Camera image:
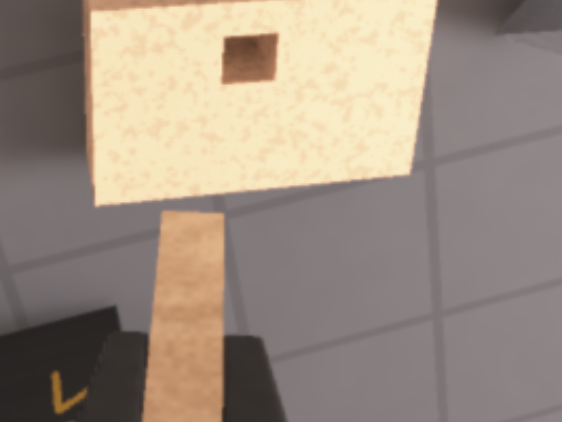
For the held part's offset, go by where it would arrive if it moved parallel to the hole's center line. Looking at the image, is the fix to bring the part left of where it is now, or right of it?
The fix is to bring it right.

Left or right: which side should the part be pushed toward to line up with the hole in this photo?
right

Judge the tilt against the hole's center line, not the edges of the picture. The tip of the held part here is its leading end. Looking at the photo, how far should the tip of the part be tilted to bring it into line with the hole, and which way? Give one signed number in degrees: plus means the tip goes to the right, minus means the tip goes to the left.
-12°

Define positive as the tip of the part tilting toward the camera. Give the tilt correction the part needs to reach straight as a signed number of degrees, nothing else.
5

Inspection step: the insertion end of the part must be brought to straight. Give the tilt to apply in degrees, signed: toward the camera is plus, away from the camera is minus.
5°

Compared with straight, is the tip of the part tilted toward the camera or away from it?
The tip is tilted 5° away from the camera.

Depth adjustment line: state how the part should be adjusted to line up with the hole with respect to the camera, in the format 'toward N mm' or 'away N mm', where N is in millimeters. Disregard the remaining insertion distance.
toward 6 mm
